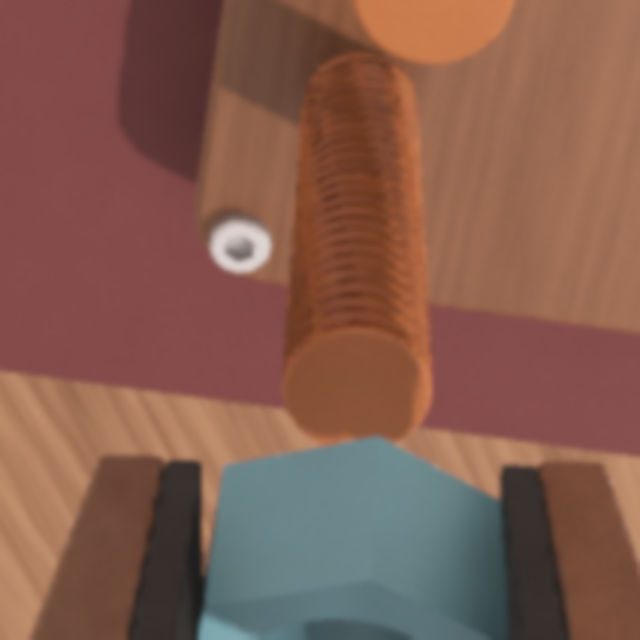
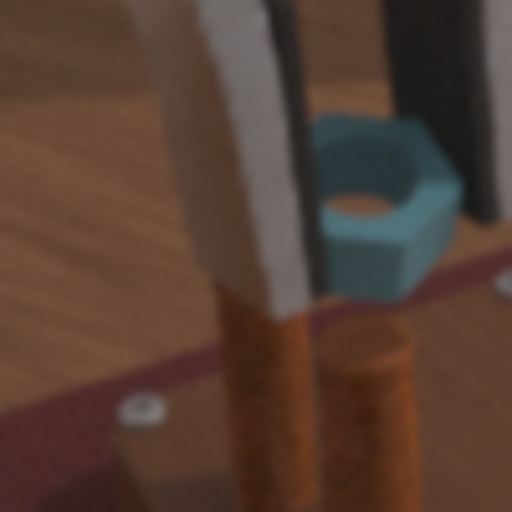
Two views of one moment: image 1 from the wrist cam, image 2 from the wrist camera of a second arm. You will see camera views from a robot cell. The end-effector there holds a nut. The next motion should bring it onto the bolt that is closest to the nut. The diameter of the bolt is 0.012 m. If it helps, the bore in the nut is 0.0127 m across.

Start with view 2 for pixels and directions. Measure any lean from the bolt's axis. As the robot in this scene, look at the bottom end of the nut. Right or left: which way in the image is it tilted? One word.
left
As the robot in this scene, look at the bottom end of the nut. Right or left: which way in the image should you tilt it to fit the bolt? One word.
right
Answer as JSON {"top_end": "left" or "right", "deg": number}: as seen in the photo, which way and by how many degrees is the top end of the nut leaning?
{"top_end": "right", "deg": 6}
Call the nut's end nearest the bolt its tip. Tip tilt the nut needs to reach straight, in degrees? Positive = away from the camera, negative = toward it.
-16°
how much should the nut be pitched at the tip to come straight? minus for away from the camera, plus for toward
+16°
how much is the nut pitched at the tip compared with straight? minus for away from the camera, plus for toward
-16°
